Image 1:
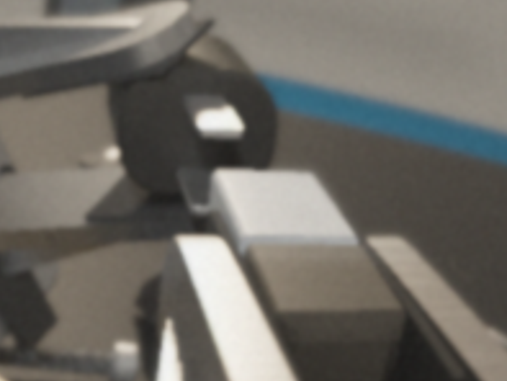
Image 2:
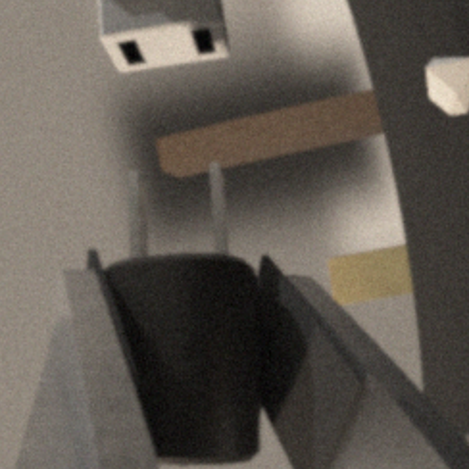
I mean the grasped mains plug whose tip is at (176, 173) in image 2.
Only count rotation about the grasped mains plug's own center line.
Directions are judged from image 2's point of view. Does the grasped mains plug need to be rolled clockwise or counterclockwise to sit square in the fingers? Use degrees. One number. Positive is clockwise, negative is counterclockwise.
27
